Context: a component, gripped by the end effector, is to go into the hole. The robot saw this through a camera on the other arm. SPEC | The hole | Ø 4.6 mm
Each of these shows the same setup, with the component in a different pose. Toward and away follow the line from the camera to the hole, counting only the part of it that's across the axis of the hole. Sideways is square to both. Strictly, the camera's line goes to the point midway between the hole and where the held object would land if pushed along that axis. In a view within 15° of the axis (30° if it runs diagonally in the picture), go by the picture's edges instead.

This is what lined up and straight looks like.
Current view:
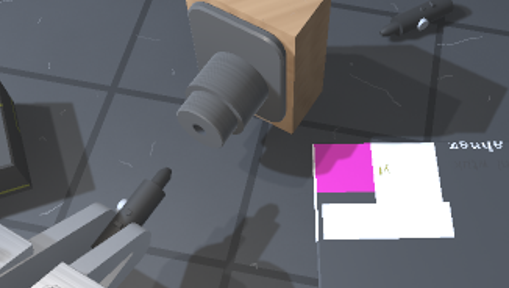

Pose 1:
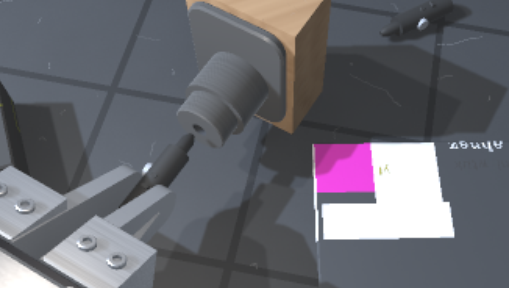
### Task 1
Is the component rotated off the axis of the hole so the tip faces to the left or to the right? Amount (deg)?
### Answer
0 degrees
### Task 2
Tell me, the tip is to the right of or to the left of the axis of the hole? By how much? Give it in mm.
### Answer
0.7 mm left
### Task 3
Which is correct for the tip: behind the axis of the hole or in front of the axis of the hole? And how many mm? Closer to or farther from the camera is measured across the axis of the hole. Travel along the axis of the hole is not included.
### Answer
1.1 mm behind
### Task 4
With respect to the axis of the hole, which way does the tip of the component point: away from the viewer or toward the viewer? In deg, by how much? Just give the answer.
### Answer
0 degrees
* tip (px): [191, 135]
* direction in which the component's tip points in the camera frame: [0.50, -0.77, 0.41]
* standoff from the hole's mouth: 2.4 mm

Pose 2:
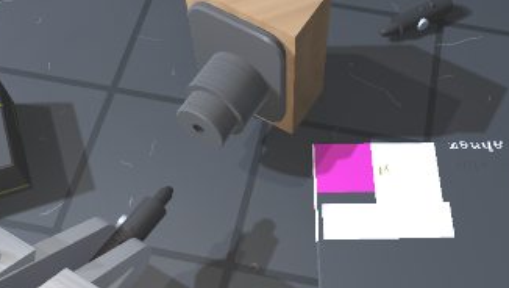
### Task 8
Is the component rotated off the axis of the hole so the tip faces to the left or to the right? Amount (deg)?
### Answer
3 degrees right
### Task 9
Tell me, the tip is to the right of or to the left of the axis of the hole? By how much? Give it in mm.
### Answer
3.5 mm right
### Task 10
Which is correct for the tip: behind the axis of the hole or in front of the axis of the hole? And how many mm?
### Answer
0.2 mm behind
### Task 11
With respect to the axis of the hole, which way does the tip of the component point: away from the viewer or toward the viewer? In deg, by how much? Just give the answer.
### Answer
6 degrees away
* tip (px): [170, 188]
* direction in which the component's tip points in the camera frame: [0.49, -0.70, 0.51]
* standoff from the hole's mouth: 19.2 mm

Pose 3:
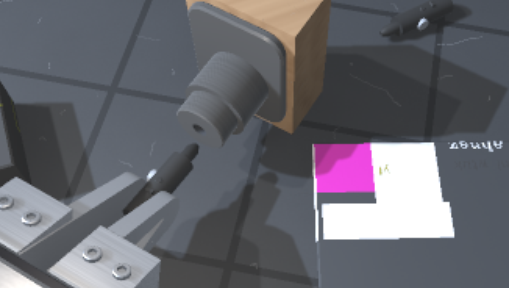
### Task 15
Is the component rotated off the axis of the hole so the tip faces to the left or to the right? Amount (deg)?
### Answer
3 degrees right
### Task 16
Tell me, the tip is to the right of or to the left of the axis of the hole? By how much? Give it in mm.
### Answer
2.0 mm right
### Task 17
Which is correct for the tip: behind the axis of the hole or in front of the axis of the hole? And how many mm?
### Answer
5.0 mm behind
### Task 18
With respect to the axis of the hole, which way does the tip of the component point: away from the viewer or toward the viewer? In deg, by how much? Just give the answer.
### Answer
5 degrees away
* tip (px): [196, 145]
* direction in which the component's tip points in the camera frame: [0.50, -0.71, 0.49]
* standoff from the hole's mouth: 2.4 mm

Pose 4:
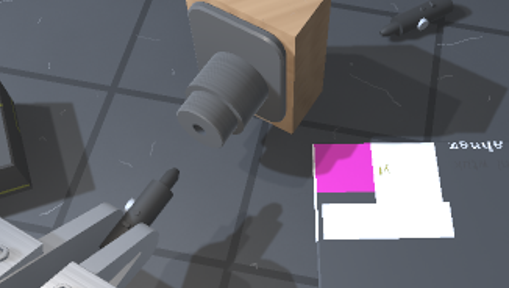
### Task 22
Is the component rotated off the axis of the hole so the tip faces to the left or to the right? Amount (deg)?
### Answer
0 degrees
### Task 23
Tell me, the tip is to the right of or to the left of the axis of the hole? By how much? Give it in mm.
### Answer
1.8 mm right
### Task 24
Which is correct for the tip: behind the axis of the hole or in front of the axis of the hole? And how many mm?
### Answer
0.0 mm
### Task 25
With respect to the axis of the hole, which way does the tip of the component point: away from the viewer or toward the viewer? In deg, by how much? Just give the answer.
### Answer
1 degree toward
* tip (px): [176, 169]
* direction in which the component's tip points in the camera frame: [0.51, -0.76, 0.40]
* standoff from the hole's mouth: 13.8 mm

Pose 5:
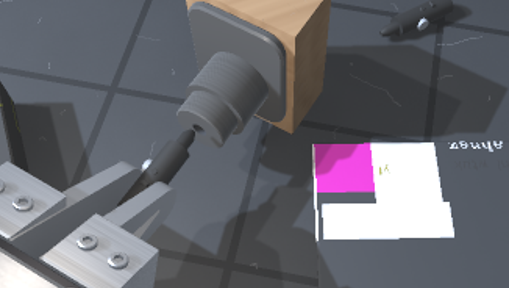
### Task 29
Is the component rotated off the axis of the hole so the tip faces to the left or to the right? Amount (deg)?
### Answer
0 degrees
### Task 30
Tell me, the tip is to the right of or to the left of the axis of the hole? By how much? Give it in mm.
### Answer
1.3 mm left
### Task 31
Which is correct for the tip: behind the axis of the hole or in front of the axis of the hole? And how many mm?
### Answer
2.6 mm in front
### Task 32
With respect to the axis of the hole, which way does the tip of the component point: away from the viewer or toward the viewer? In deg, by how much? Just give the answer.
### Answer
0 degrees
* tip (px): [192, 131]
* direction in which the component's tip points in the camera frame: [0.50, -0.77, 0.41]
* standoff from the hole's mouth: 2.8 mm

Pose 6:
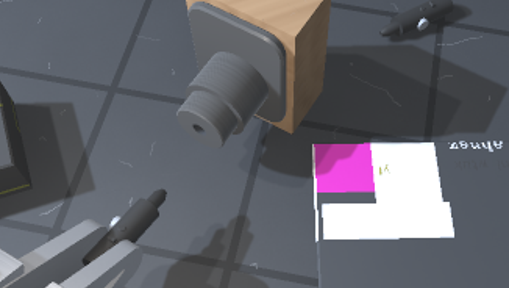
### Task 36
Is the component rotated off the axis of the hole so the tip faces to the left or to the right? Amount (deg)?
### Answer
5 degrees right
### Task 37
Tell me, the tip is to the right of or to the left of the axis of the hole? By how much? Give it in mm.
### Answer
2.6 mm right
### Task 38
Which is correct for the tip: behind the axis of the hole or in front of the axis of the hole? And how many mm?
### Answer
4.9 mm behind
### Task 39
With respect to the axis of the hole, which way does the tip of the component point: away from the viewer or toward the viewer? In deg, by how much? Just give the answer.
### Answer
7 degrees away
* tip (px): [163, 191]
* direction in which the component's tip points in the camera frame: [0.51, -0.68, 0.53]
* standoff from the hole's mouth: 19.5 mm

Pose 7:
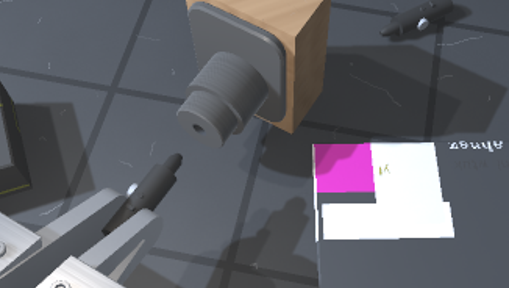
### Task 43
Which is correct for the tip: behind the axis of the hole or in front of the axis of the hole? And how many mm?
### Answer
4.0 mm in front
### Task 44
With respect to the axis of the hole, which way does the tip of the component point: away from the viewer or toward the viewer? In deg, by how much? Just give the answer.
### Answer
4 degrees away
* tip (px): [179, 155]
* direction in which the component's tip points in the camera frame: [0.47, -0.74, 0.47]
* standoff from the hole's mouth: 11.4 mm
